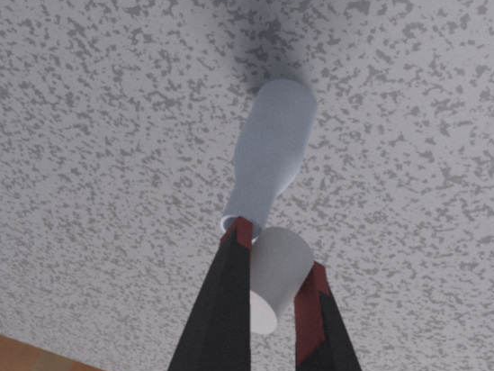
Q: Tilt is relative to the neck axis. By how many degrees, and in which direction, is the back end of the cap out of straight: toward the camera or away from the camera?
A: 5°, toward the camera

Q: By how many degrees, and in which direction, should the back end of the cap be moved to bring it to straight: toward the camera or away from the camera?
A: 5°, away from the camera

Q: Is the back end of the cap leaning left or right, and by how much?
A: Left, 14°

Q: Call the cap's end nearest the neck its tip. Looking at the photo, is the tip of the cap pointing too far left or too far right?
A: It's pointing too far right.

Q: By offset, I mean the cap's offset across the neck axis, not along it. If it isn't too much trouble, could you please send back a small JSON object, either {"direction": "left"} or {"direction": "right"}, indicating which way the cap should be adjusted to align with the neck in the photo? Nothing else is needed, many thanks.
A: {"direction": "left"}
